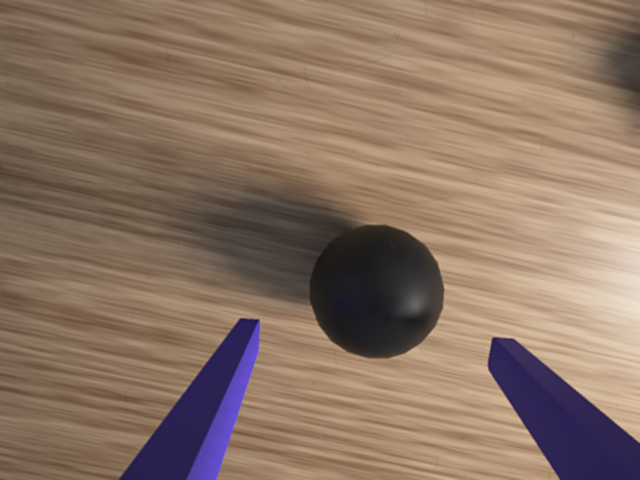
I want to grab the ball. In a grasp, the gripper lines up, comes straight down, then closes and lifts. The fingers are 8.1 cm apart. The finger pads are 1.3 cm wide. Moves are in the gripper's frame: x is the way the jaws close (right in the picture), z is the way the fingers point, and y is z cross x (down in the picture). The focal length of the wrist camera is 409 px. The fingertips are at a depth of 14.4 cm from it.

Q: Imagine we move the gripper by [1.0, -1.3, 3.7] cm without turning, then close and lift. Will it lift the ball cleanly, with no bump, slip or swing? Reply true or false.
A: true

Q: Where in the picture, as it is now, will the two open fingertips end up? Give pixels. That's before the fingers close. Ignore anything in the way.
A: [297, 270] and [484, 284]
